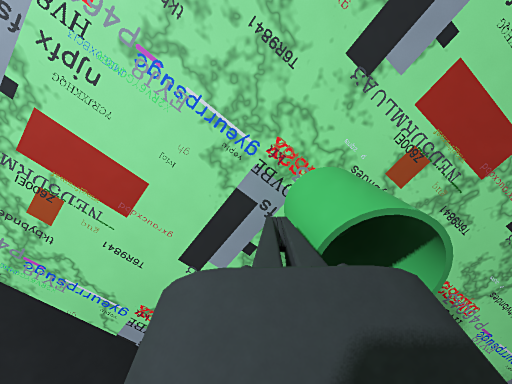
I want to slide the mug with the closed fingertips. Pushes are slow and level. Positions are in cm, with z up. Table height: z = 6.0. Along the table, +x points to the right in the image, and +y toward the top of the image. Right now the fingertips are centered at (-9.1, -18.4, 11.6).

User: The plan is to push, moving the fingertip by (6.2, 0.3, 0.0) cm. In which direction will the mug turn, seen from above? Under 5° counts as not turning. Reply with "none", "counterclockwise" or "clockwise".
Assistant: clockwise

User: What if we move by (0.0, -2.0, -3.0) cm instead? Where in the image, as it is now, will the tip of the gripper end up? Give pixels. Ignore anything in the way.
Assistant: (271, 225)

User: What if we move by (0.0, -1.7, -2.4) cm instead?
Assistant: (271, 224)

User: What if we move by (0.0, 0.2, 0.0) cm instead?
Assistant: (276, 217)

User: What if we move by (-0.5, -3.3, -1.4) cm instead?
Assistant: (265, 251)
